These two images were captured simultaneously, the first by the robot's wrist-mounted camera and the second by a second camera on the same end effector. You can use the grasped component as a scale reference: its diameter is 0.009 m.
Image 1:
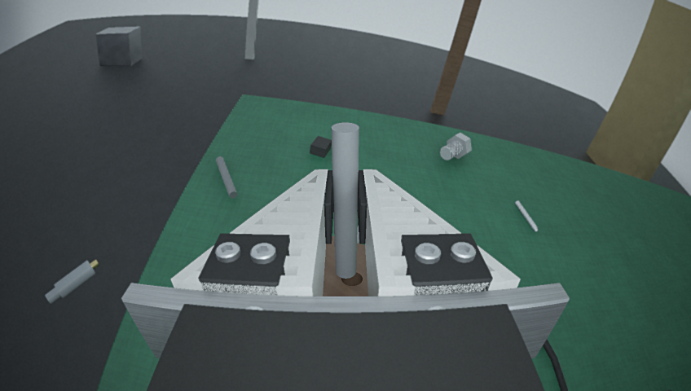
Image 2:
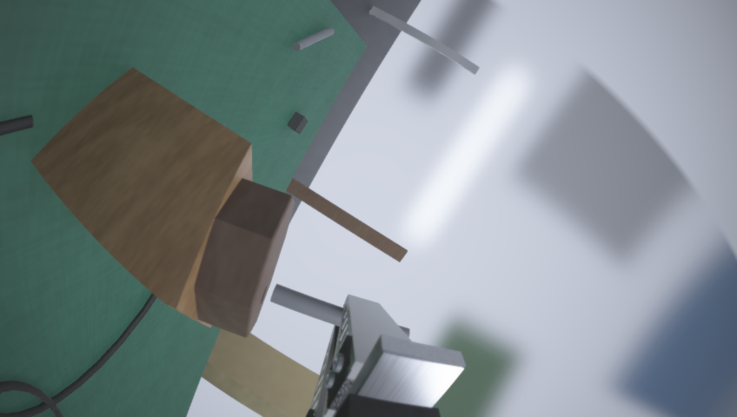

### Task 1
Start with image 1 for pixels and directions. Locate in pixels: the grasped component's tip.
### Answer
(345, 270)
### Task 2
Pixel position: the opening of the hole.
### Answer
(352, 278)
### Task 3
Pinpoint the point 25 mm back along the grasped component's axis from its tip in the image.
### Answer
(345, 225)
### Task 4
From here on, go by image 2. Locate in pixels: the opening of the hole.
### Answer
(263, 294)
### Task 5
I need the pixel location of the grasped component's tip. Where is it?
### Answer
(273, 292)
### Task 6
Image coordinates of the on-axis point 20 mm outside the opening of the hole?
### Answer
(305, 308)
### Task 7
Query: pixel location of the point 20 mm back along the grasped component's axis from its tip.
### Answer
(314, 307)
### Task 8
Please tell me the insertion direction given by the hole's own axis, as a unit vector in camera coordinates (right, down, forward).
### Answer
[-0.94, -0.33, -0.13]
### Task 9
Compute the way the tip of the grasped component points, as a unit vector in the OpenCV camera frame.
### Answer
[-0.94, -0.35, -0.06]
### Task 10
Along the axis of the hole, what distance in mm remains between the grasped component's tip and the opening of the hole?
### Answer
4.1 mm
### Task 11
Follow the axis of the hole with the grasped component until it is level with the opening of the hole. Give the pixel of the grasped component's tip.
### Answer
(265, 289)
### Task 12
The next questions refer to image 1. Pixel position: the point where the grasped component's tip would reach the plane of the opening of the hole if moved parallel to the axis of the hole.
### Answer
(345, 277)
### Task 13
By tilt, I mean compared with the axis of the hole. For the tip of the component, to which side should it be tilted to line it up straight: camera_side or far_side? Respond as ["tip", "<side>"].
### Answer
["tip", "camera_side"]
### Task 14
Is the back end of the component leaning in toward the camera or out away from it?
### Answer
toward
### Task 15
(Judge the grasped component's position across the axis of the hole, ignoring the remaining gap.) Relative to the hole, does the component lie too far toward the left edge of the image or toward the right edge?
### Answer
It lies too far toward the left edge.
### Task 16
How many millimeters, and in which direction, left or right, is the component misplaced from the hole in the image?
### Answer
2.7 mm, left
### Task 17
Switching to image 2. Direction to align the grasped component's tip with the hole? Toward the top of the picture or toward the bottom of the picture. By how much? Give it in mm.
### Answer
Down, 2.5 mm
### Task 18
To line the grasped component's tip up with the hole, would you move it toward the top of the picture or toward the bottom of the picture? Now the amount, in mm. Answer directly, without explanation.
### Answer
Down, 2.5 mm
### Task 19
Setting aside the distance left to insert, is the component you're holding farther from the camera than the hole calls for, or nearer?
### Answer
Nearer
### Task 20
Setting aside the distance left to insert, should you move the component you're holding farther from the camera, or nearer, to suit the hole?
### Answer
Farther
